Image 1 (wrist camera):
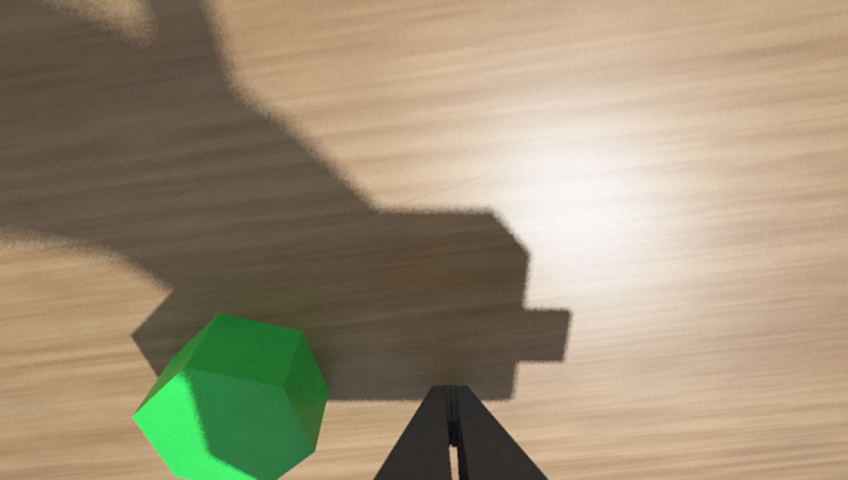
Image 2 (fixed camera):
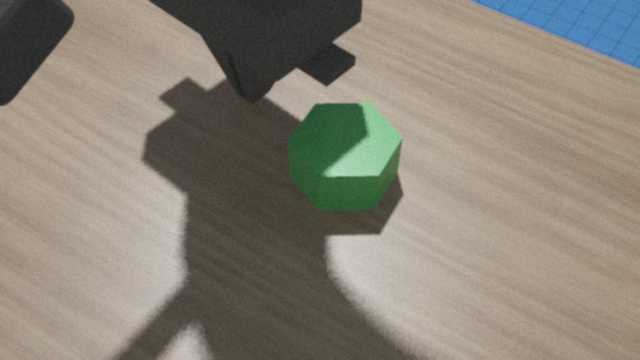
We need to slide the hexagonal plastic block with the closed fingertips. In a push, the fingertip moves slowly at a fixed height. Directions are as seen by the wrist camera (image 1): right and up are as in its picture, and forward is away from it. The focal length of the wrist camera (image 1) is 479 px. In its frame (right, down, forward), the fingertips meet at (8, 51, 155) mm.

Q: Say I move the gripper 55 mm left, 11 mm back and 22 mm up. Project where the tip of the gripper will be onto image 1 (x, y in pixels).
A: (268, 338)

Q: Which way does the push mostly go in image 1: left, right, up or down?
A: left

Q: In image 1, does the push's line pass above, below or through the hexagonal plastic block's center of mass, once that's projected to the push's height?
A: Above it

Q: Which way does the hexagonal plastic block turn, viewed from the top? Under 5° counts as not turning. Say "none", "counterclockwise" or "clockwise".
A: counterclockwise

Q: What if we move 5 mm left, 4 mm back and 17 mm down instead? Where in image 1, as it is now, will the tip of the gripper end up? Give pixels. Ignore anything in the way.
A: (433, 457)
